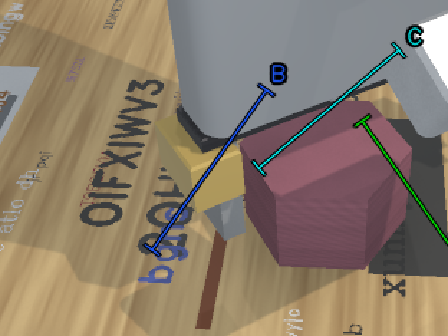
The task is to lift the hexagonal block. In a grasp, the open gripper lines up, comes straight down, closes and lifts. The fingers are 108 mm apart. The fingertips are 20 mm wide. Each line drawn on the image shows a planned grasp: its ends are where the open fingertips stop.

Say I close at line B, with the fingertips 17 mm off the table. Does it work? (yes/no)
no
